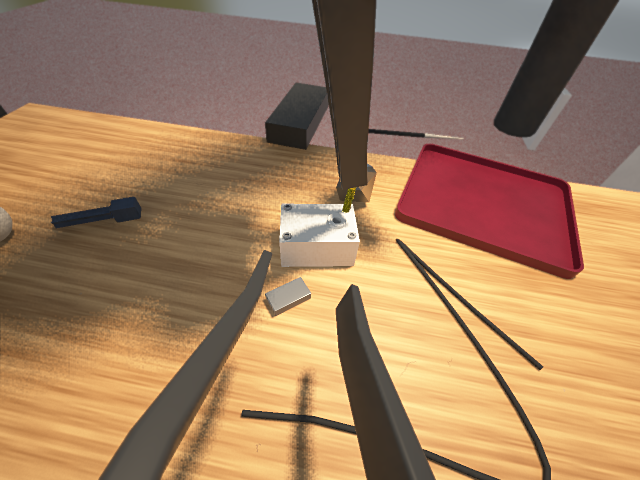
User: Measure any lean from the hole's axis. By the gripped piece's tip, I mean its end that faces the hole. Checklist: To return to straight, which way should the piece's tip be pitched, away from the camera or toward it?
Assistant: The tip should be pitched 13.9° away from the camera.
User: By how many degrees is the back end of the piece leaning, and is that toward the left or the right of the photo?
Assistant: 6.1°, toward the right.
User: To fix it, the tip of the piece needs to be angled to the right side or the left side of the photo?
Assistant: It needs to be angled to the right side.
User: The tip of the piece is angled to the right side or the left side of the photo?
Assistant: It is angled to the left side.
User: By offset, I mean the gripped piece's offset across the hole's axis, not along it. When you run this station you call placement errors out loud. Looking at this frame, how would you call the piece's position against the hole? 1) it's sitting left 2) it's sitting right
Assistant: 2
